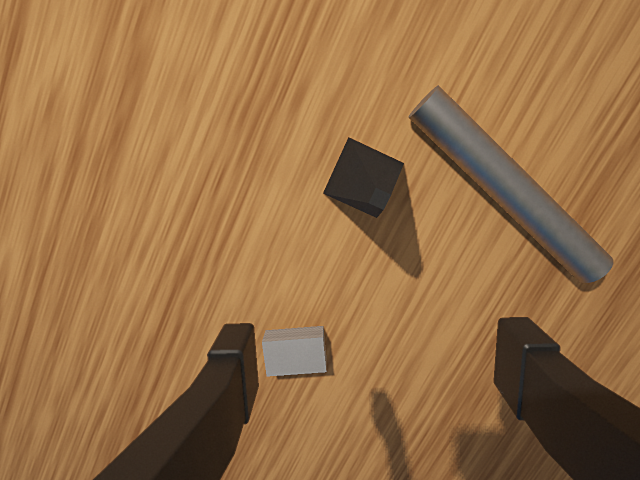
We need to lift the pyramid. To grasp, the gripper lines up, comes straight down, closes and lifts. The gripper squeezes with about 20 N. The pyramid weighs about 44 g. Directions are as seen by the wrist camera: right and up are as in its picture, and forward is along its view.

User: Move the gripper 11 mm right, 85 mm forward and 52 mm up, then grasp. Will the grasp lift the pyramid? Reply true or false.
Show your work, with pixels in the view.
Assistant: Open fingertips: (307, 195) and (440, 190)
Their height above the table: 60 mm
Way in: clear.
The fingers overlap it by 28 mm from their tips.
Width at the pads: 21 mm
Once gripped, the pads press on it about 15° from head-on.
Weight: about 44 g
Center of mass: (366, 182), 1 mm horizontally from the middle of where it's gripped
The pads can hold that.
Answer: true
